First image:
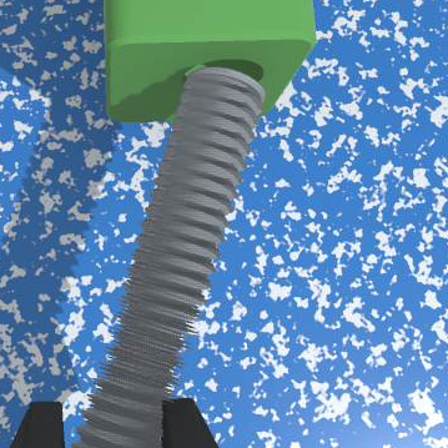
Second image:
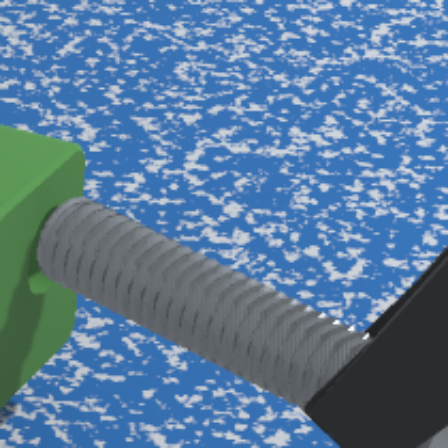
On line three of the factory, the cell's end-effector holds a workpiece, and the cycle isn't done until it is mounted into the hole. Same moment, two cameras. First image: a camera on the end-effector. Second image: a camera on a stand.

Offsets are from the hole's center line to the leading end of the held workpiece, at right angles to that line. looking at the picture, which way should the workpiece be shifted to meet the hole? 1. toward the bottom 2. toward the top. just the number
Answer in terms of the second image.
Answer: 1
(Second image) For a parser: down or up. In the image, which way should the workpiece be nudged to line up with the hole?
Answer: down
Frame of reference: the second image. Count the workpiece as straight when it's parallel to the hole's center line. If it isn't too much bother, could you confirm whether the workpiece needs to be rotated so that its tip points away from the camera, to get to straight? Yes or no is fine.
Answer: No
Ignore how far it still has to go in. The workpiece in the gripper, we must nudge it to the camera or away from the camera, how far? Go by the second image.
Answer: Away from the camera, 2.4 mm.
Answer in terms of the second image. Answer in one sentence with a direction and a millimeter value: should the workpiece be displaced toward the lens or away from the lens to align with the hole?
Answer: It should be displaced 2.4 mm away from the lens.
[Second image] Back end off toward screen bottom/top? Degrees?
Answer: Toward screen bottom, 10°
